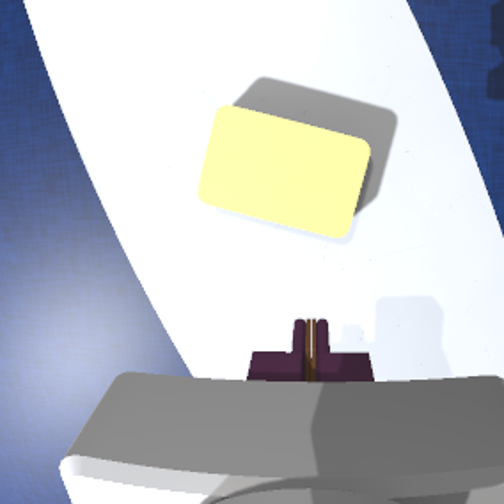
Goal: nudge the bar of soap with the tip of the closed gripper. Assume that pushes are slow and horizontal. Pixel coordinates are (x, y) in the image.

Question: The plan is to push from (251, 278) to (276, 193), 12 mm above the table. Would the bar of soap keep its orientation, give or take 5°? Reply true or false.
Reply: true
